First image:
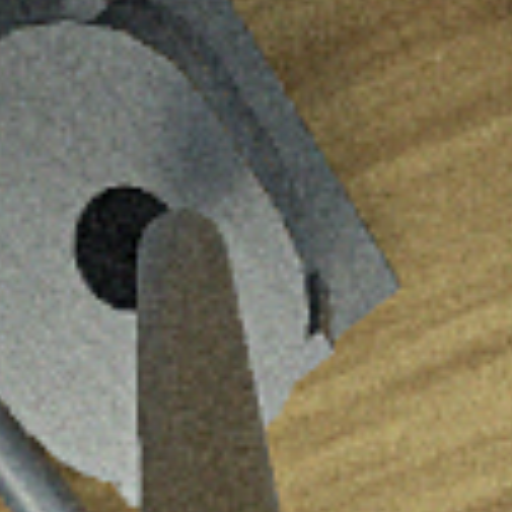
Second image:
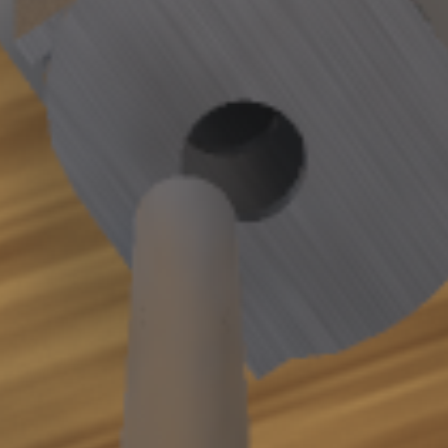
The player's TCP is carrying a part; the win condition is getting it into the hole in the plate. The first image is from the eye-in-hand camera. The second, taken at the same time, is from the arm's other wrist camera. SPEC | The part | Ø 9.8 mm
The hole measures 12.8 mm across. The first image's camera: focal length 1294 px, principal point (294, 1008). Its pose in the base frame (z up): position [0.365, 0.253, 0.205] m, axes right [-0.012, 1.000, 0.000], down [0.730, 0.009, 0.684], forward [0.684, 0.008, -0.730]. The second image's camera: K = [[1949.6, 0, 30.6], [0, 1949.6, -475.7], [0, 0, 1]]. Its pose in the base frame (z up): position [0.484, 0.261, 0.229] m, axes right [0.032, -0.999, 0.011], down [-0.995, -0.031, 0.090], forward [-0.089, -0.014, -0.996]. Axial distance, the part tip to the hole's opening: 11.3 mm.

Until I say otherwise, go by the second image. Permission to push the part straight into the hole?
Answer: No. Tilt the part's tail end 5 degrees right, pivoting on its tip. Move the part 7.1 mm right. Then guide it straight in.
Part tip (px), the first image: (183, 261)
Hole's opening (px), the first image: (129, 251)
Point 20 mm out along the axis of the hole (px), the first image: (111, 301)
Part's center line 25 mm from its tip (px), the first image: (190, 332)
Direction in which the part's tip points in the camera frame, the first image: [-0.09, -0.68, 0.73]
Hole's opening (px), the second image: (243, 162)
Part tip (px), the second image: (185, 225)
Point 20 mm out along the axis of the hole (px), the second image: (270, 252)
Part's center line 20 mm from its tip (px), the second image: (185, 329)
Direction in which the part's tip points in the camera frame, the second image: [0.08, -0.09, 0.99]
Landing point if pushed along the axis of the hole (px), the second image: (175, 175)
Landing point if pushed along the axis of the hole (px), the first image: (189, 235)
